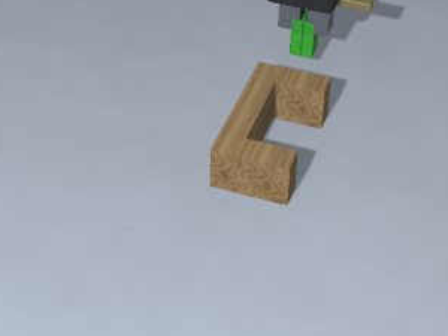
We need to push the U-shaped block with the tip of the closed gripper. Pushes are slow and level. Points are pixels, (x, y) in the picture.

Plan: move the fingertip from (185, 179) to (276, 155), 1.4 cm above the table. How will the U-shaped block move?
It slides, and turns counterclockwise by about 25° (seen from above).
